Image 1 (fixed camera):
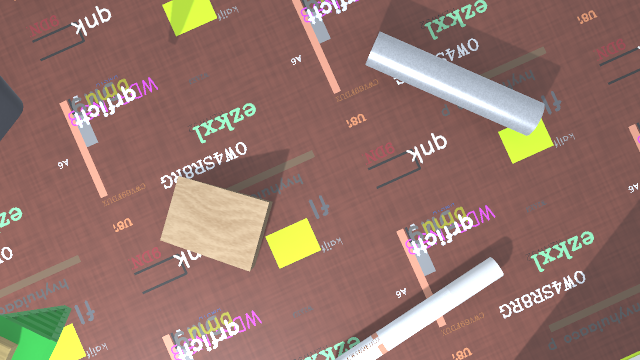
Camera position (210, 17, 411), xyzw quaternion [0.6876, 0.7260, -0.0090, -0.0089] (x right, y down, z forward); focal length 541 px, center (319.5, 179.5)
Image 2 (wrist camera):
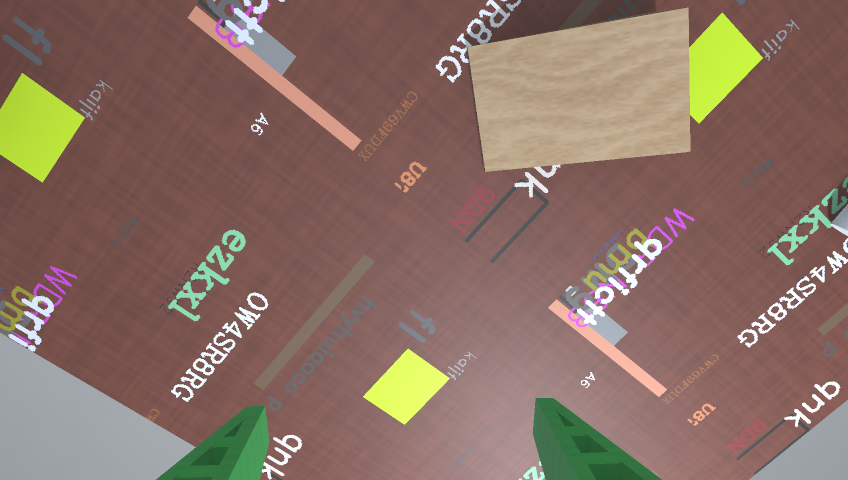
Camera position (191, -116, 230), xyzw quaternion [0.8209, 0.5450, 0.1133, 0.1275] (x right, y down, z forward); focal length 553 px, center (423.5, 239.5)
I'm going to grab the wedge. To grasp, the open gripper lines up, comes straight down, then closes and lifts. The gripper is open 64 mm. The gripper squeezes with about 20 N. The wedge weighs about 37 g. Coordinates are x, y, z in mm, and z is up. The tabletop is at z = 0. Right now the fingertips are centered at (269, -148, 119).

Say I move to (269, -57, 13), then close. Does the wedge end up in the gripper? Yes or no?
No
